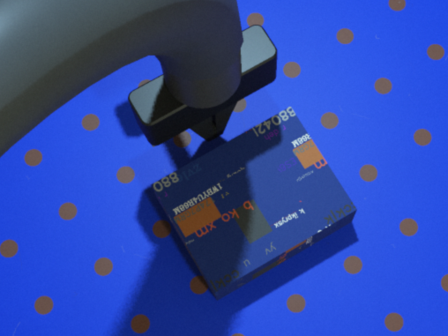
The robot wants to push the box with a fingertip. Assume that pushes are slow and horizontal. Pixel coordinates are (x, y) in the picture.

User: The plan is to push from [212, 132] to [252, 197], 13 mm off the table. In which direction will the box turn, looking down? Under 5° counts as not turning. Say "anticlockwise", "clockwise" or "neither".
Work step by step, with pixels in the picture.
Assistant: In the picture, it goes mostly down.
The center of mass is at [253, 203].
The push's line passes through the center of mass.
Pushing down, through the center of mass, slides it with almost no turn.
Answer: neither
